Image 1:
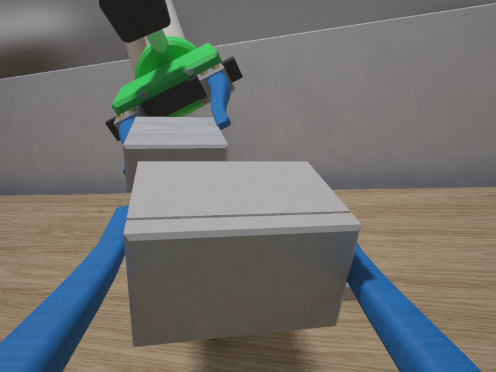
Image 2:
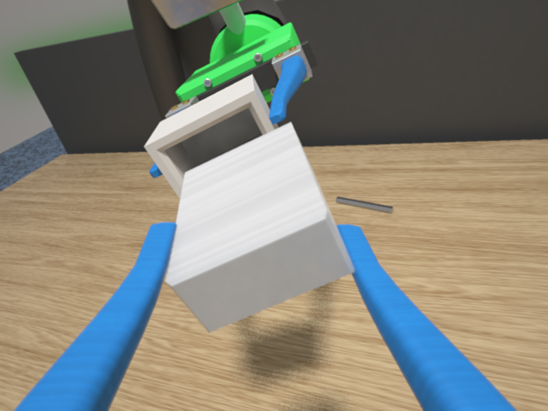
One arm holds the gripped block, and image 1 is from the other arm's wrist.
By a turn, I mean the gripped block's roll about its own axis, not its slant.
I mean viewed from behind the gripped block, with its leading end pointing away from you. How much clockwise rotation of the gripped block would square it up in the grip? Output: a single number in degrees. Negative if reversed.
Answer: 28
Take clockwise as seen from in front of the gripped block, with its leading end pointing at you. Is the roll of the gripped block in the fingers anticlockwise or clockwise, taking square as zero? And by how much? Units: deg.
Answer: clockwise, 28°
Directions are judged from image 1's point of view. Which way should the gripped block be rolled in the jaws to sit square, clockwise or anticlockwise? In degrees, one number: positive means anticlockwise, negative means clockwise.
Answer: 28
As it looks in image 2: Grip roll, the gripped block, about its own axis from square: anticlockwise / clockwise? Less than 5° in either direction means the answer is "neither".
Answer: anticlockwise
